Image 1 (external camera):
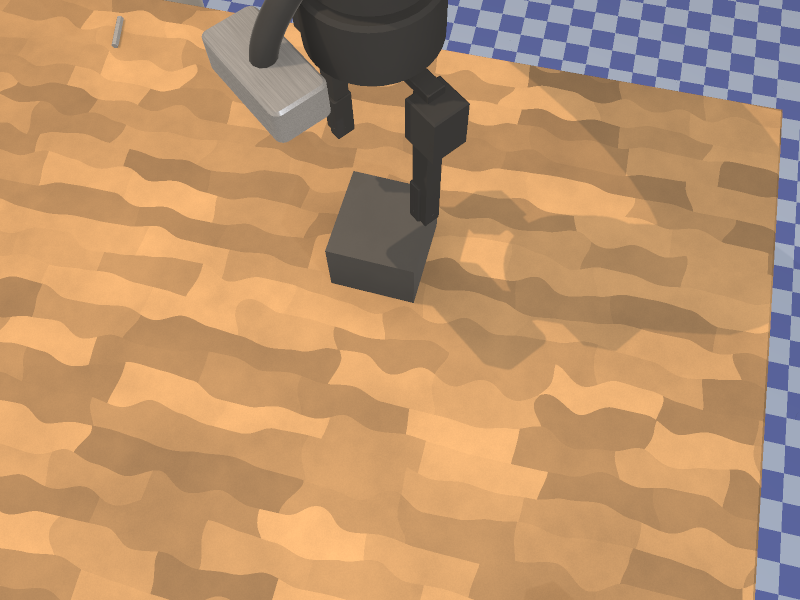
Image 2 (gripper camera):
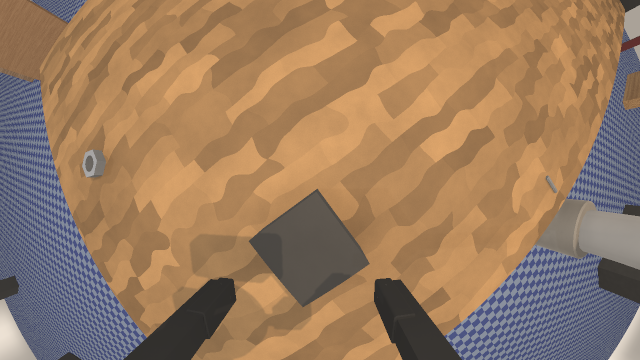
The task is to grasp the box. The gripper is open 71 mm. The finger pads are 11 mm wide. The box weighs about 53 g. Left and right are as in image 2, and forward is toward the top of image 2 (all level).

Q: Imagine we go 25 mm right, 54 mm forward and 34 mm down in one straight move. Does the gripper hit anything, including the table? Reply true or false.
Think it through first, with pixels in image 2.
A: Path of the gripper's tip: [303, 293] to [348, 183]
Height above the table: 110 mm to 76 mm
Nothing is in the way.
Answer: false
